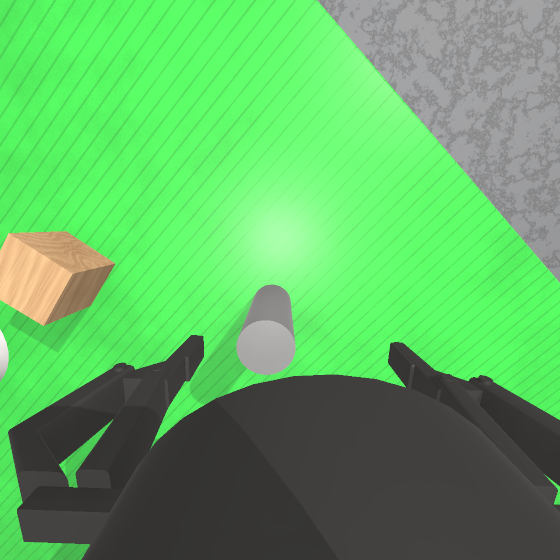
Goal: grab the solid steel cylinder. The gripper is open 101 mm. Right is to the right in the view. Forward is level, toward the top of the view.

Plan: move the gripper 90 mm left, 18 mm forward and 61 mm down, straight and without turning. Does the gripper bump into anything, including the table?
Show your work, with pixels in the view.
Path of the gripper's tip: (296, 349) to (174, 289)
Height above the table: 62 mm to 1 mm
After 64 mm, a finger hits the solid steel cylinder at (292, 330).
Answer: Yes.
